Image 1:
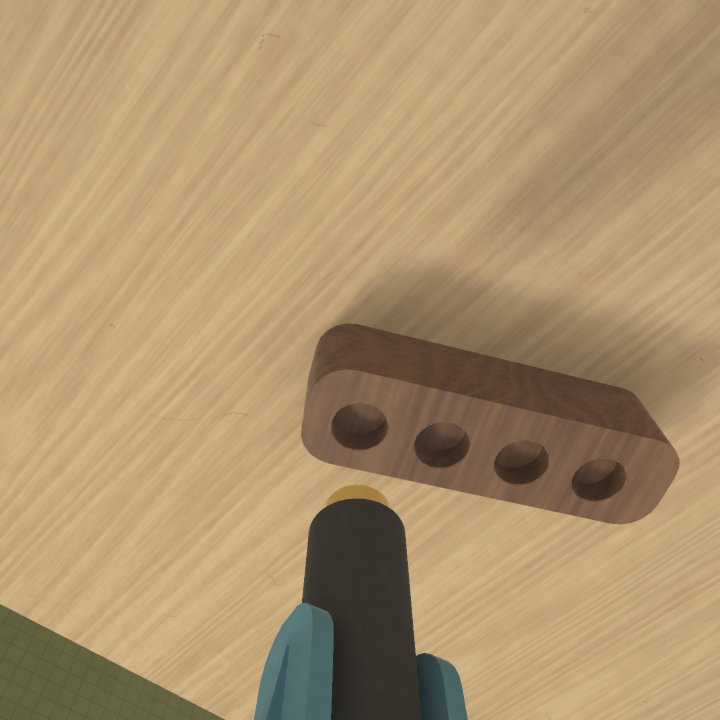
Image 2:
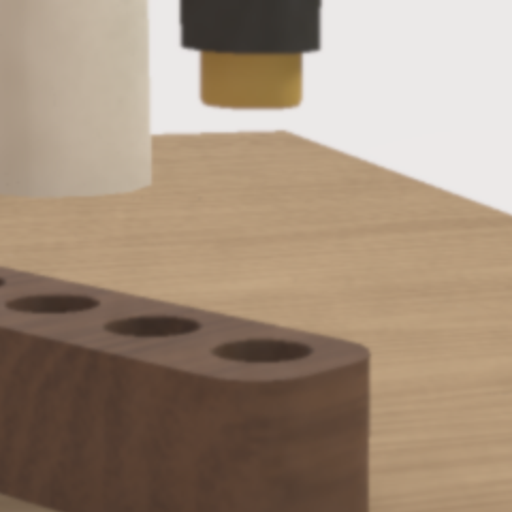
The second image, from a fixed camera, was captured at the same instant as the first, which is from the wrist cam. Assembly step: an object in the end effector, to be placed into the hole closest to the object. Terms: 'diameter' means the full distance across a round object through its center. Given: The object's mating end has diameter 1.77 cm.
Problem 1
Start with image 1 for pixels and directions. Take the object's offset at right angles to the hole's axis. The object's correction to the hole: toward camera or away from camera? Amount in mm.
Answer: Away from camera, 4.6 mm.
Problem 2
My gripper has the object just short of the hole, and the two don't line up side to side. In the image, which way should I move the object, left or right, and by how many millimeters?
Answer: Right, 0.7 mm
